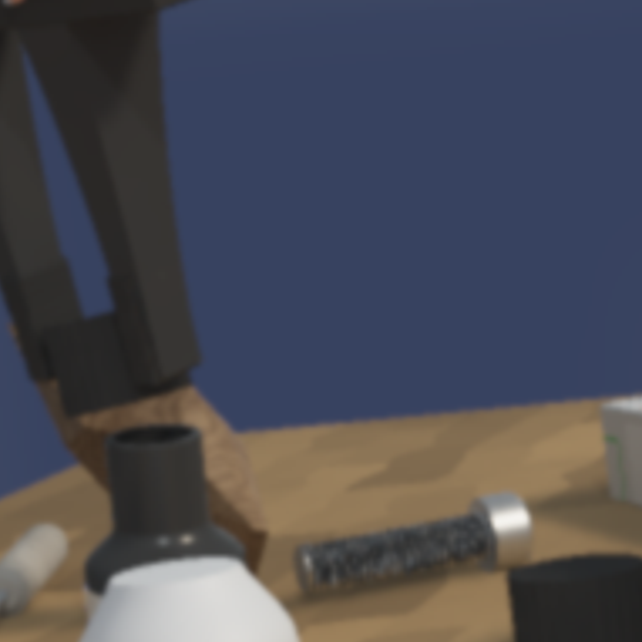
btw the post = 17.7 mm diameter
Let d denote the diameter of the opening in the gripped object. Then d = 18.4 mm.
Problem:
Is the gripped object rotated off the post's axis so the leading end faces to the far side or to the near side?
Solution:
near side
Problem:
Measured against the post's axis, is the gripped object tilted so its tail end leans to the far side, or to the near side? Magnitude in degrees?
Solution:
10.4° to the far side
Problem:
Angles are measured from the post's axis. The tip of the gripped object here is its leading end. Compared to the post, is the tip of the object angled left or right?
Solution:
Right.
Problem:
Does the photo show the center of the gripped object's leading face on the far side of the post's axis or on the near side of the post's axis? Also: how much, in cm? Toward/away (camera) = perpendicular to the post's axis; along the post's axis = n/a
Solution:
Can't tell exactly from this view: probably between 0.10 cm to the far side and 1.30 cm to the far side. I'd look again from closer, or from another side.
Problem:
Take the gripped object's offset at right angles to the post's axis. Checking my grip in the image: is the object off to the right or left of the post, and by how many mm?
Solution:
Left, 3.8 mm
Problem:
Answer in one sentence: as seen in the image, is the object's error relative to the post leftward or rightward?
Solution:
Its error is leftward.
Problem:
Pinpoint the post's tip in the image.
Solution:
[153, 434]
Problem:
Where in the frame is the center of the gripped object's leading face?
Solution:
[129, 401]
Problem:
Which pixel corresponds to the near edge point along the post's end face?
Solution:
[154, 446]
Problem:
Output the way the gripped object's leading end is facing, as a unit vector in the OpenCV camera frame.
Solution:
[0.25, 0.97, 0.07]
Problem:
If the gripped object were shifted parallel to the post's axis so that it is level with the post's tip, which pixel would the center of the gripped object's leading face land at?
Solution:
[131, 430]
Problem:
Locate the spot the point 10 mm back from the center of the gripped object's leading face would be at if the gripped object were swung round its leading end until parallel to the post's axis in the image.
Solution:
[124, 347]
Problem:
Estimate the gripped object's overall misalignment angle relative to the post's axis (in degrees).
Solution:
14.1
